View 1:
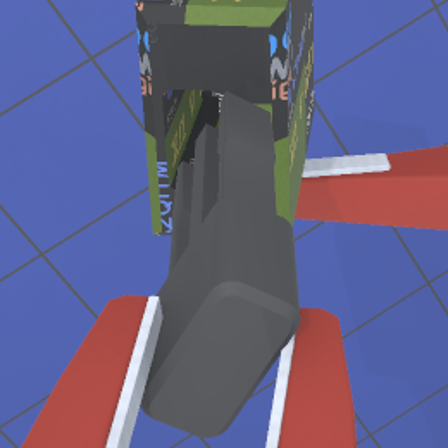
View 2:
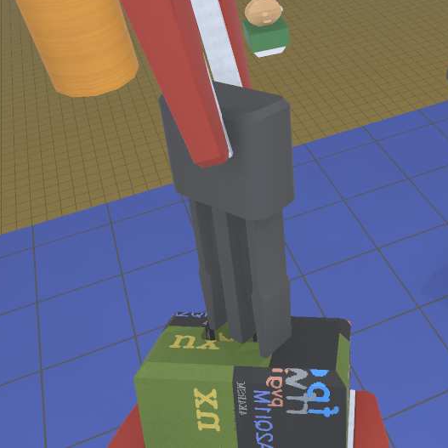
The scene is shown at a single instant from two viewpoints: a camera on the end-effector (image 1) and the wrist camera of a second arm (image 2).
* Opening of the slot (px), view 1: (193, 141)
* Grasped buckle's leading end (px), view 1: (224, 141)
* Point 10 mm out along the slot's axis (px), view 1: (179, 178)
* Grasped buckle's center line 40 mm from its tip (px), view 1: (220, 325)
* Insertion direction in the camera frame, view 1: [0.09, -0.38, 0.92]
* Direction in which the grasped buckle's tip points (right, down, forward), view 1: [-0.06, -0.38, 0.92]
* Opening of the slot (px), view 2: (246, 329)
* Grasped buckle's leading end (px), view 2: (250, 331)
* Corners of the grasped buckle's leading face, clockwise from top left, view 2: (209, 328), (235, 307), (291, 335), (266, 358)
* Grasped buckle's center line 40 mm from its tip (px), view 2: (227, 137)
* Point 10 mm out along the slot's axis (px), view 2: (242, 286)
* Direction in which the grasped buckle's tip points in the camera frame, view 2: [0.02, 0.86, 0.51]
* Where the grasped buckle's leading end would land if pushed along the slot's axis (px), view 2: (250, 345)
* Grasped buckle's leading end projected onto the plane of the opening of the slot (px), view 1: (227, 130)
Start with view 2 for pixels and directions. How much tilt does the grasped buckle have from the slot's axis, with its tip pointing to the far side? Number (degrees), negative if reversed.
+8
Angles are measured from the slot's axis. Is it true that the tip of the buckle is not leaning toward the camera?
Yes
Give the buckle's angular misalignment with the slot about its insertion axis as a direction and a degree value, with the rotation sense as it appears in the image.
clockwise 31 deg
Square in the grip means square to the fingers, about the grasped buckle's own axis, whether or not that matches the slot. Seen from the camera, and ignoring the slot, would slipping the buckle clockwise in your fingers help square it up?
No
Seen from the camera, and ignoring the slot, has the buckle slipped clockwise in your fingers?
Yes
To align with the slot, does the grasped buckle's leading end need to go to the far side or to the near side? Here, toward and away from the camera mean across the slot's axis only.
Far side
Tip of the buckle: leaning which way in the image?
Right
